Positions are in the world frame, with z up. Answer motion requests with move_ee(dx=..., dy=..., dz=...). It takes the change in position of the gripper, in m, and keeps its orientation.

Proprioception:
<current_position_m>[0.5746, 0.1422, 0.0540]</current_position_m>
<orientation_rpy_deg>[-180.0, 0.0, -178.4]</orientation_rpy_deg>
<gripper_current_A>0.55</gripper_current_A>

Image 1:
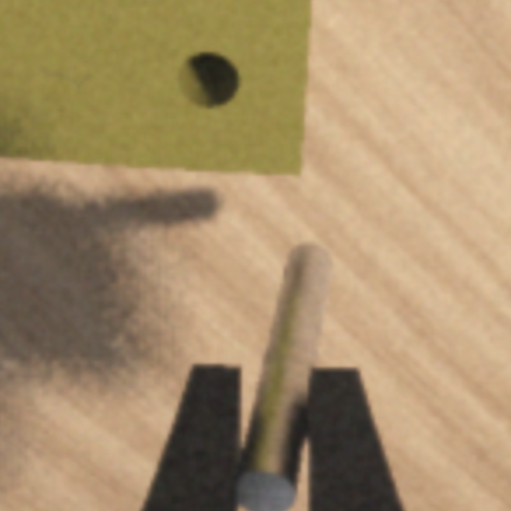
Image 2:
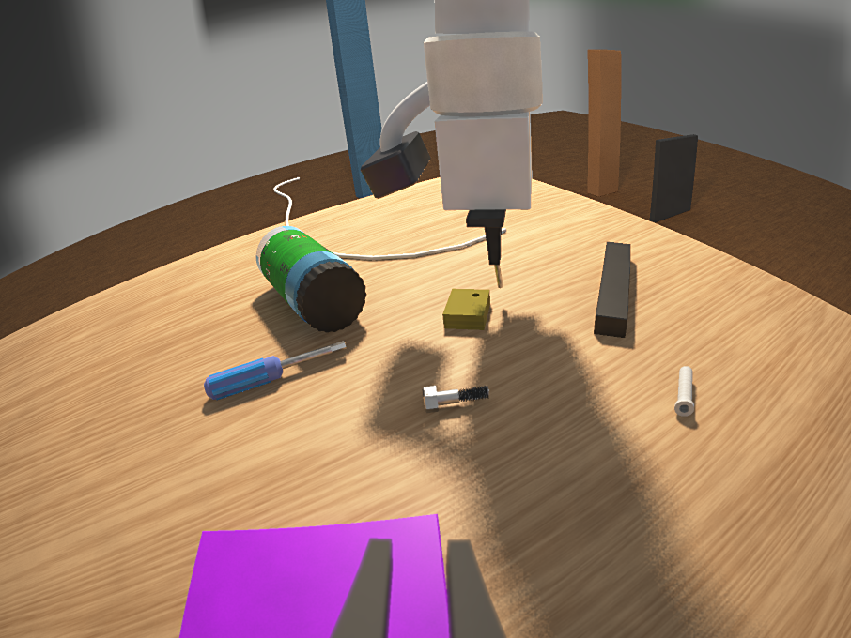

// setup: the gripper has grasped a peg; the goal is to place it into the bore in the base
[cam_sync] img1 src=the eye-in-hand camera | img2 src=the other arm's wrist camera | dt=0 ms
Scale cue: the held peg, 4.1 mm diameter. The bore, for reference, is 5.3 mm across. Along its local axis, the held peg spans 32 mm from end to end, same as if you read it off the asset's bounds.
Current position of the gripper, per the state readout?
[0.5746, 0.1422, 0.0540]
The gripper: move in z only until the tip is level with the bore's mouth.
move_ee(dx=0.0000, dy=0.0000, dz=-0.0021)
